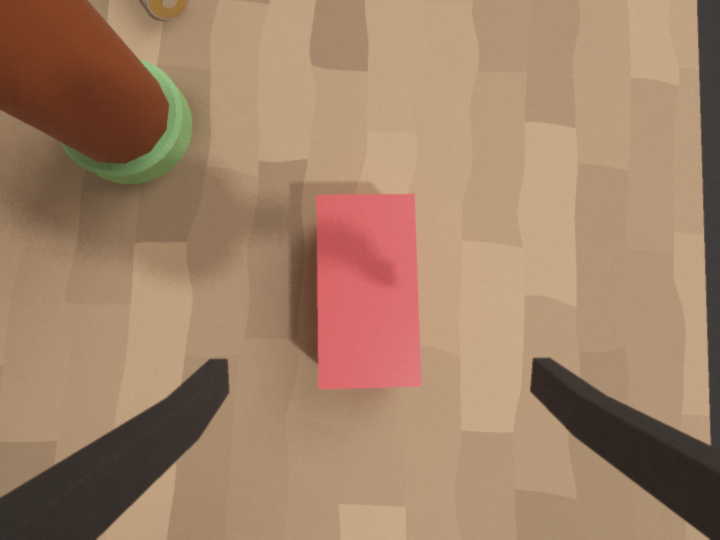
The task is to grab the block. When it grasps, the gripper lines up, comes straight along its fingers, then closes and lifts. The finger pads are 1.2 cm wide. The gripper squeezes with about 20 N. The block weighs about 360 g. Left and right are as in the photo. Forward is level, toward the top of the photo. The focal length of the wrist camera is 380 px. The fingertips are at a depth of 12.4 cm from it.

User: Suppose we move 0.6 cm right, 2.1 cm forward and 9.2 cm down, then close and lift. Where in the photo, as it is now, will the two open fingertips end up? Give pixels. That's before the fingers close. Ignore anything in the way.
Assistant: [293, 308] and [465, 308]

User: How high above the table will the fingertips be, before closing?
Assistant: 6.3 cm

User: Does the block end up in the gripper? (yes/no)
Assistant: no

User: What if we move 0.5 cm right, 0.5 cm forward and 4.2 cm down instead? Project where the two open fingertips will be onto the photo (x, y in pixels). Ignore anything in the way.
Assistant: [271, 346] and [496, 345]

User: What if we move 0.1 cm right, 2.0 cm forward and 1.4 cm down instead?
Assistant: [246, 314] and [515, 314]

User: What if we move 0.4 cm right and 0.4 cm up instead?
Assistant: [238, 378] and [549, 377]
